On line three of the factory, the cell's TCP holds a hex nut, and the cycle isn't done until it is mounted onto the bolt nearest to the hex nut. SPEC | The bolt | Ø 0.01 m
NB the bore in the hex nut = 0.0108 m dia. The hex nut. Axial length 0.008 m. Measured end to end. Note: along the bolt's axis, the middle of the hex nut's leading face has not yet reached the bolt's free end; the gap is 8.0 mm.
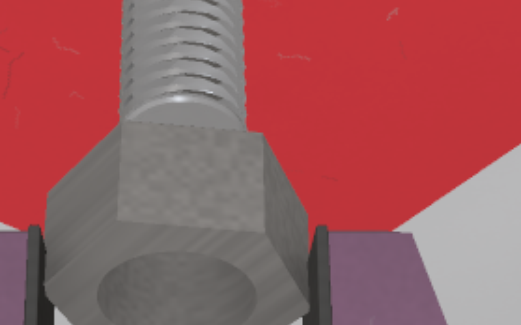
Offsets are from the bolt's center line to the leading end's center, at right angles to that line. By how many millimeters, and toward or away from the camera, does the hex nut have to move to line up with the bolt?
3.2 mm away from the camera.

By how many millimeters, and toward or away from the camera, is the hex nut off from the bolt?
3.2 mm toward the camera.

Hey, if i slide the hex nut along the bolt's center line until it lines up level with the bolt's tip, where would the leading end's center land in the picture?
(178, 113)

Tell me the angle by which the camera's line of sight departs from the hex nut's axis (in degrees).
51°

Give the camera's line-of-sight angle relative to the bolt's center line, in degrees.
50°

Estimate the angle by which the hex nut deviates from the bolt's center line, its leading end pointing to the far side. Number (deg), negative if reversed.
1

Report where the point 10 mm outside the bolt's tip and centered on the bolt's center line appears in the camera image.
(182, 249)

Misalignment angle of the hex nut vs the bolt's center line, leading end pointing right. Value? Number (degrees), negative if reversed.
1

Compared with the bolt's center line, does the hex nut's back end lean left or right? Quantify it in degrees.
left, 1°

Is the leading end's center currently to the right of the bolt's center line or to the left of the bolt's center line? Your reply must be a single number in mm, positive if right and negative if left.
-0.3

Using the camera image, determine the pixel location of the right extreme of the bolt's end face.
(245, 142)

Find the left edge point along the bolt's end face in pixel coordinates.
(119, 142)

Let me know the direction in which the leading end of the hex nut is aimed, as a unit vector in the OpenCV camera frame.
[0.02, -0.86, 0.51]

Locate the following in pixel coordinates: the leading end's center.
(178, 200)

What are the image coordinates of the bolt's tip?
(182, 142)
